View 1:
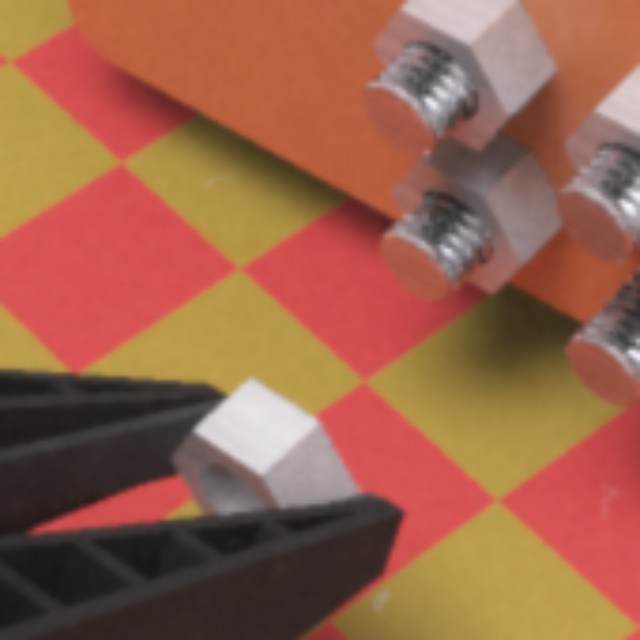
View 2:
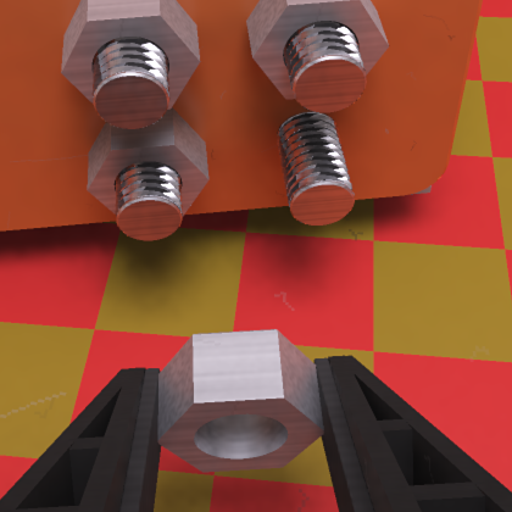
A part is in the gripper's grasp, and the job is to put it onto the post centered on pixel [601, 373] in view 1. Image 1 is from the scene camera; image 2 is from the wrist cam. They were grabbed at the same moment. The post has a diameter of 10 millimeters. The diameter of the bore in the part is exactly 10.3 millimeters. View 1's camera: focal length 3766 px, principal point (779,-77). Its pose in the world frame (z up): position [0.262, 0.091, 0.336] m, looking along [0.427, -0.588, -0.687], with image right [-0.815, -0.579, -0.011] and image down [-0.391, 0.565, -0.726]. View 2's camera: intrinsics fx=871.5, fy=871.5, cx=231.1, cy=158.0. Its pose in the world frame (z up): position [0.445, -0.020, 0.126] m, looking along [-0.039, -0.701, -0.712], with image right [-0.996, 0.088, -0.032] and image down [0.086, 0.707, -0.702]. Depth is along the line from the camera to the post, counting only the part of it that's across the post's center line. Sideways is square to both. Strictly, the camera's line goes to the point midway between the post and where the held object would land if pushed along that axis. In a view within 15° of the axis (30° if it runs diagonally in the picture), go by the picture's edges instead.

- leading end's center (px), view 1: (295,449)
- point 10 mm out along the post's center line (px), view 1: (543,434)
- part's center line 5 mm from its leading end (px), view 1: (260,480)
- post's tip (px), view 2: (322,205)
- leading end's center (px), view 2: (237,368)
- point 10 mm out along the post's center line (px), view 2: (334,259)
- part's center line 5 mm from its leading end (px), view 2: (239,408)
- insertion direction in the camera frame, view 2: [-0.09, -0.71, 0.70]
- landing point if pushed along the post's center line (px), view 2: (217,179)
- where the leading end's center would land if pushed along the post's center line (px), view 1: (483,263)
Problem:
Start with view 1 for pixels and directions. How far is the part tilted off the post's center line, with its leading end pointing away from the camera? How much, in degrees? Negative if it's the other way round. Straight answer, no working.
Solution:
-1
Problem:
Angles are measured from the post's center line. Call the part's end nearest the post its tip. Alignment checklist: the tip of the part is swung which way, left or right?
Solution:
right
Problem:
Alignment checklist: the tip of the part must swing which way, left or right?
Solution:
left
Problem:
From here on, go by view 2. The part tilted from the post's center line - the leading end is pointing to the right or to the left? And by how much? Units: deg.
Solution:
2° right
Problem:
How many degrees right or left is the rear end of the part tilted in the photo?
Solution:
2° left.
